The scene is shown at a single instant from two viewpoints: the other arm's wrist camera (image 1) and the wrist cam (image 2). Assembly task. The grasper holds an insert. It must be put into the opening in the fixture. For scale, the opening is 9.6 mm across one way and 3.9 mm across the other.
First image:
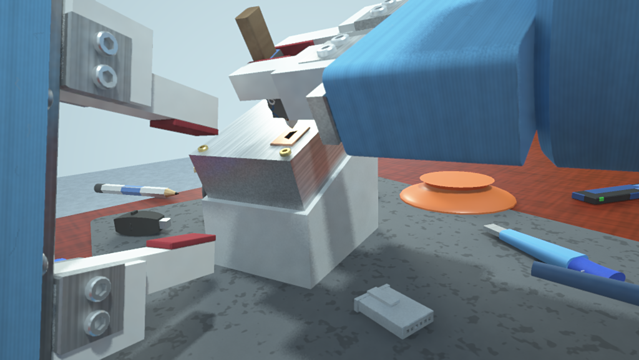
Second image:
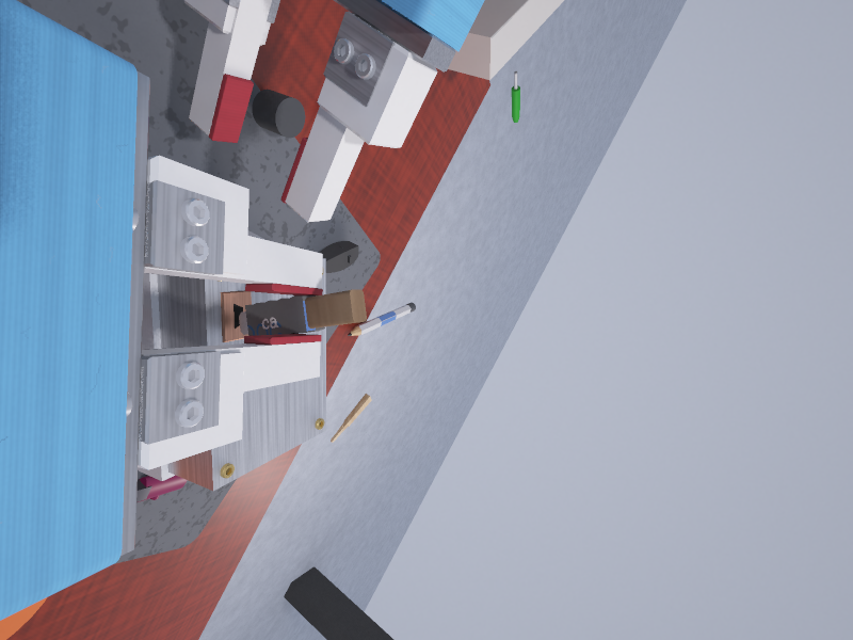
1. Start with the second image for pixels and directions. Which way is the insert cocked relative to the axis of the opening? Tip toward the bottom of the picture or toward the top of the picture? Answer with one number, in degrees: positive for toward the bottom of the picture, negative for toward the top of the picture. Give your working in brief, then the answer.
Tip at [242, 323]
50 mm back along its center line: [348, 307]
If it were straight, that would be at [353, 340]
The difference has a component of 31.6 px toward the top of the picture
At about 3.25 px/mm, that's 31.6 / 3.25 = 9.7 mm
Its rear end leans asin(9.7 / 50) = 11° that way, so its tip points toward the bottom of the picture
=> +11
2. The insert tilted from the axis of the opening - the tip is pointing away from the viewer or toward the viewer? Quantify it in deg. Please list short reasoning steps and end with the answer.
If it were straight, the insert would be seen about 40° from end-on
It's seen about 37° from end-on
Its rear end leans 40 - 37 = 3° toward the viewer, so its tip points away from the viewer
=> away, 3°
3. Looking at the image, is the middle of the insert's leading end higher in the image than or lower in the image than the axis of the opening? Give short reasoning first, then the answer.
Tip at [242, 323], opening at [238, 315]
Gap along the axis ≈ 3.6 mm
Pushed straight in, it lands at [235, 322]
Its miss has a component of 7.5 px toward the bottom of the picture
Scale that way ≈ 2.73 px/mm
Offset = 7.5 / 2.73 = 2.7 mm
=> lower
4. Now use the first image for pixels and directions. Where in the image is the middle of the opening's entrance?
[290, 134]
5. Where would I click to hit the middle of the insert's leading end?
[293, 125]
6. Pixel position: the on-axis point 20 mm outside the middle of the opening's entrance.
[278, 94]
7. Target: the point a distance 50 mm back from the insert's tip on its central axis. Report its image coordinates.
[251, 22]
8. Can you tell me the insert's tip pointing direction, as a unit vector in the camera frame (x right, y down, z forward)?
[0.29, 0.70, 0.66]
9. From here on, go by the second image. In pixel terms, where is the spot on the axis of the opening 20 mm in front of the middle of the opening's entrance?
[278, 321]
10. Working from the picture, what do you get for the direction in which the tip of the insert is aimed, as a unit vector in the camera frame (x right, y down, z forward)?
[-0.87, 0.12, 0.48]
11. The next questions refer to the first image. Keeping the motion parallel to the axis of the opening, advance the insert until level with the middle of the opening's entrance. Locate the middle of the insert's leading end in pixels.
[295, 132]
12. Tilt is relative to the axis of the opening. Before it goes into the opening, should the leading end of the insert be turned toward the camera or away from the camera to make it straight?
toward
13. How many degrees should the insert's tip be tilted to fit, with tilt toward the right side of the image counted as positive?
-6°
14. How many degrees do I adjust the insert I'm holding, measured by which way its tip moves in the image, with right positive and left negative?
-6°
